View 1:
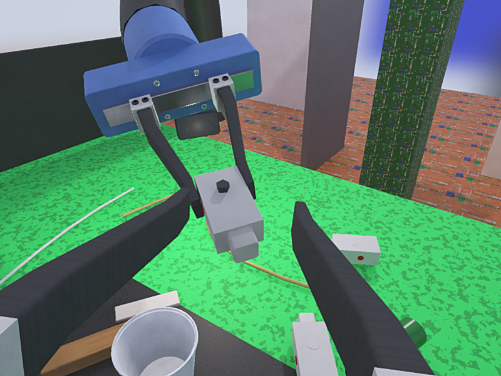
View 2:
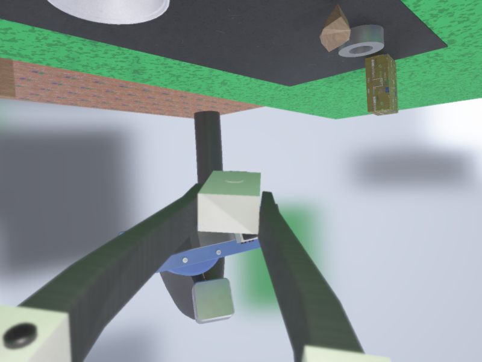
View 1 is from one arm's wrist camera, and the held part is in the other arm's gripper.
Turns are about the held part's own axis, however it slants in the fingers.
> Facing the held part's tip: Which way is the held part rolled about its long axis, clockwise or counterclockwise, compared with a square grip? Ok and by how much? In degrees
4.1° clockwise
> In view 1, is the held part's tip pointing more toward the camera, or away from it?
toward
